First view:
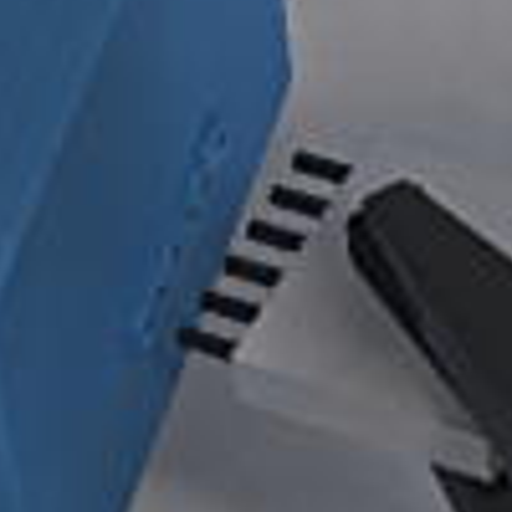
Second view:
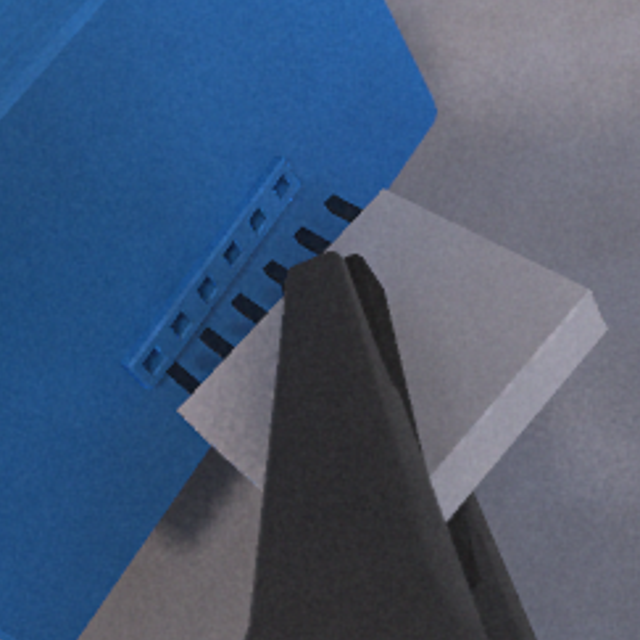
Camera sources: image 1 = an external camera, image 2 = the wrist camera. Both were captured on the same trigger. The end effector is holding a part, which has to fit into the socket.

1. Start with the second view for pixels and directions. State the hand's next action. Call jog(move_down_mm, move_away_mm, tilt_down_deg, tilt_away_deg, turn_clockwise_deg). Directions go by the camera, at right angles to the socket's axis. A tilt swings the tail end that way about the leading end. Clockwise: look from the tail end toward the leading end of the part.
jog(-0.2, 0.1, -10, 5, 0)
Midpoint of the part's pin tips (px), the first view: (238, 246)
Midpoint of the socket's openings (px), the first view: (186, 236)
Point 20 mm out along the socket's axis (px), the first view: (380, 266)
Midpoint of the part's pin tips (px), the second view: (254, 284)
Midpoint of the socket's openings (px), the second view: (221, 271)
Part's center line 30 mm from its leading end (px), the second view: (447, 416)
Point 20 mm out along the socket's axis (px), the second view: (356, 319)
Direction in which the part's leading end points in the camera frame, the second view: [-0.57, -0.33, 0.75]
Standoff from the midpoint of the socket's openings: 5 mm
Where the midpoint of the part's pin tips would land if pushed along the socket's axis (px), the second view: (220, 272)
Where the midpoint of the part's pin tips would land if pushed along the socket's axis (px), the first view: (185, 238)
